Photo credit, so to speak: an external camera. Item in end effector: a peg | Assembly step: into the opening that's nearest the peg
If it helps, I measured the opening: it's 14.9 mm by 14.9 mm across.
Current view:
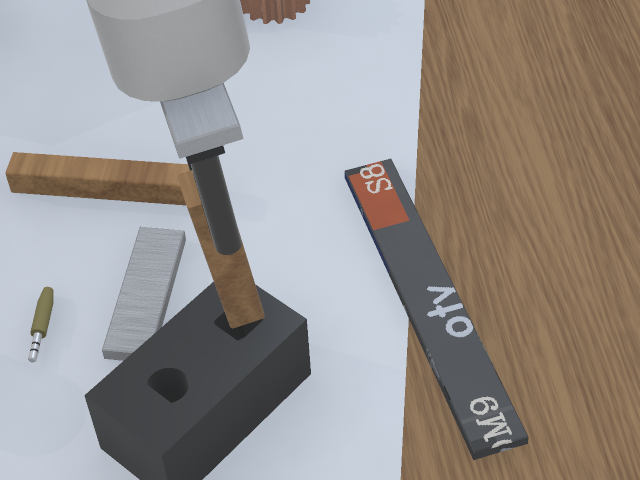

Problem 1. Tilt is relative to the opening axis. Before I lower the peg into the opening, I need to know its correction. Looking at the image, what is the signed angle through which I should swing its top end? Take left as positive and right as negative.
-5.1°
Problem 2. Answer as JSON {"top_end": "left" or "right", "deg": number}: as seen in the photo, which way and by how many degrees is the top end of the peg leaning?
{"top_end": "left", "deg": 5.1}
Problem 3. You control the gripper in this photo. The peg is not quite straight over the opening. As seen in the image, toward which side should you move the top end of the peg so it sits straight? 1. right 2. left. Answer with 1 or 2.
1
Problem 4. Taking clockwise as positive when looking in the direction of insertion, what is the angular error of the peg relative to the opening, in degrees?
32.2°
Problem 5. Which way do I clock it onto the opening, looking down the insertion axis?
Counterclockwise
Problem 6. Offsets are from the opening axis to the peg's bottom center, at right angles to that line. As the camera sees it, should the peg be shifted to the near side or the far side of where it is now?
the near side
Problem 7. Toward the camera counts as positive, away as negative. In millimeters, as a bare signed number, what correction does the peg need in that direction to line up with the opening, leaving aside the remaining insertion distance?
2
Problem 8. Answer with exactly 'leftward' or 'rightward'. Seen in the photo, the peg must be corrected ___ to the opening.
leftward
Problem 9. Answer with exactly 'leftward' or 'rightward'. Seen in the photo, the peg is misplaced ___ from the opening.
rightward
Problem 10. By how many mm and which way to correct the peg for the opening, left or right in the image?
2 mm left
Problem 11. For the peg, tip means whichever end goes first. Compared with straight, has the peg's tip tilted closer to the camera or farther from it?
Farther from the camera.
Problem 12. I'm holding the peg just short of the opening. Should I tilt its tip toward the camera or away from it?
Toward the camera.
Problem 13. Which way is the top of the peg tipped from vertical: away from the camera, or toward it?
toward
